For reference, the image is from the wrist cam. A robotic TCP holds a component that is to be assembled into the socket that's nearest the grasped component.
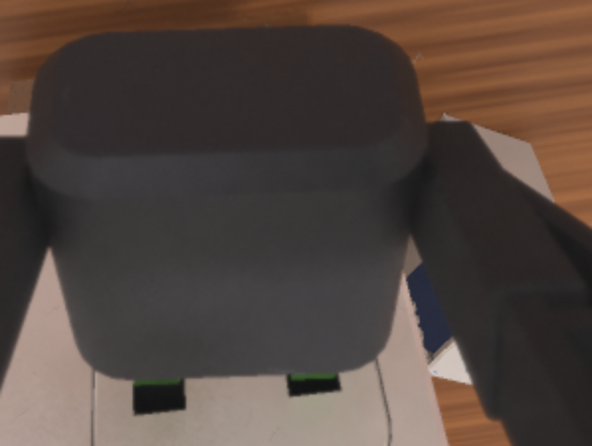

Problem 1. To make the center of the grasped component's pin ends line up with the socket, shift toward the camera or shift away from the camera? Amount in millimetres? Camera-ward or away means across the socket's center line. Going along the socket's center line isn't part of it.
Toward, 1.4 mm
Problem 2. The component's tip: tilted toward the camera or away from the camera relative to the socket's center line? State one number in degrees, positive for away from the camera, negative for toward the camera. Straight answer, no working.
5
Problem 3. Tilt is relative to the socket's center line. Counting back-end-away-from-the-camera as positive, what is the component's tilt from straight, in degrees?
-5 degrees
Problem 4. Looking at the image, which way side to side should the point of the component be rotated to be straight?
Right
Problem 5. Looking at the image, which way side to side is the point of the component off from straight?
Left
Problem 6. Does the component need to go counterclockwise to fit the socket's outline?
Yes
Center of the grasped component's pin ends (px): [234, 370]
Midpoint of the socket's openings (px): [236, 387]
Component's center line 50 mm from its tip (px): [227, 147]
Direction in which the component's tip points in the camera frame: [0.02, 0.67, 0.74]
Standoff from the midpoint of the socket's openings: 2.2 mm
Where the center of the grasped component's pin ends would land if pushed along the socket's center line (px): [235, 378]
